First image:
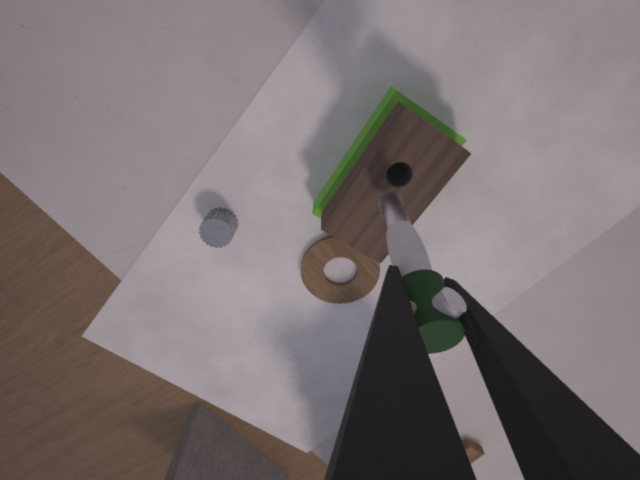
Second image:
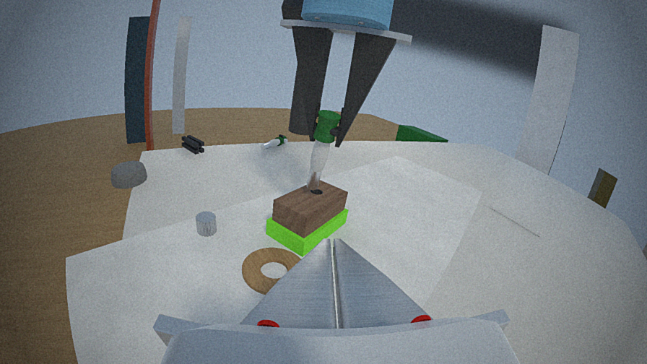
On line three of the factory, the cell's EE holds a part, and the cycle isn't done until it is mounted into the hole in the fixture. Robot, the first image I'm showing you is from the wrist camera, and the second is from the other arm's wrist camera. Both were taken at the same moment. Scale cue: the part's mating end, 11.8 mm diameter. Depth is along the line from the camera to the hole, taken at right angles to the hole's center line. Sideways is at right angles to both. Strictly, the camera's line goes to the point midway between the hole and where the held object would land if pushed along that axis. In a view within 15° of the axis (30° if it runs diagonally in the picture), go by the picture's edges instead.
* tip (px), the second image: (312, 186)
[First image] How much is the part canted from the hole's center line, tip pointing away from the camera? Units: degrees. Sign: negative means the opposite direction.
-13
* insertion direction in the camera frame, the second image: [-0.16, 0.90, 0.41]
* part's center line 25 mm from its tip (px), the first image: (400, 234)
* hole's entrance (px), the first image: (399, 174)
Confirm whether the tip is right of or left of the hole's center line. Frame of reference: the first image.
left
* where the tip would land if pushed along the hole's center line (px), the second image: (310, 195)
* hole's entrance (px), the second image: (316, 191)
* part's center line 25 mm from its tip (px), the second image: (316, 166)
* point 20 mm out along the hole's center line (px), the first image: (406, 188)
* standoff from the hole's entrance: 10.2 mm
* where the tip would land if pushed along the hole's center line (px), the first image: (386, 194)
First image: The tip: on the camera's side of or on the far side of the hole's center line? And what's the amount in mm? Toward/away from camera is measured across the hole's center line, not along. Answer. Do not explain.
6.8 mm to the far side
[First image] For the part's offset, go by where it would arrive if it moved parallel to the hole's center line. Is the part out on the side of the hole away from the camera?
Yes
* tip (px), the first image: (389, 201)
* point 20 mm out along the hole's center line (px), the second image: (319, 174)
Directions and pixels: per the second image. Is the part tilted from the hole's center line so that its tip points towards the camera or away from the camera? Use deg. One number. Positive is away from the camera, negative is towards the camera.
13
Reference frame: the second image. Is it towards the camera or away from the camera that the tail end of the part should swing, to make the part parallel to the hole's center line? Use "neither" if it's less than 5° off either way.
away
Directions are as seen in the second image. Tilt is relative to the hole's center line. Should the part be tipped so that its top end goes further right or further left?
left
